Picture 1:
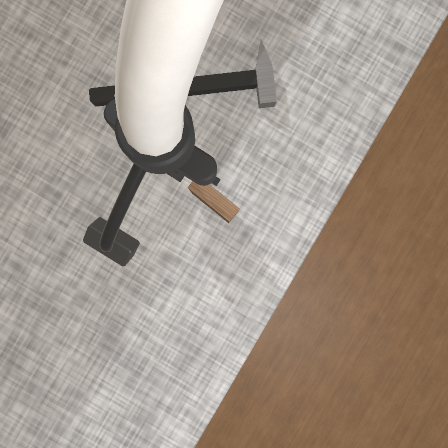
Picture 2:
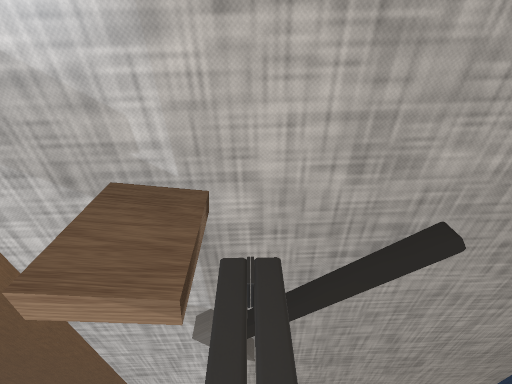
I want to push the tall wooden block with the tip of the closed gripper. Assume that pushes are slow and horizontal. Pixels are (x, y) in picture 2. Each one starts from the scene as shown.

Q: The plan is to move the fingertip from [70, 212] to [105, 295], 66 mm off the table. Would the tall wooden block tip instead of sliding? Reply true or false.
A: true

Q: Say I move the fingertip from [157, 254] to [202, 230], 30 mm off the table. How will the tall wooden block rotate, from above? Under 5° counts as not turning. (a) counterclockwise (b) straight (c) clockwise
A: a

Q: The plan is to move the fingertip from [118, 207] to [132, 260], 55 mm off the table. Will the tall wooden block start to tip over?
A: Yes

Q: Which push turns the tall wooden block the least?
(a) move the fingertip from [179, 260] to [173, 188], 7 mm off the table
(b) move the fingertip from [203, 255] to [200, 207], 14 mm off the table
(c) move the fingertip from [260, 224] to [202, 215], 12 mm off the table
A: (c)
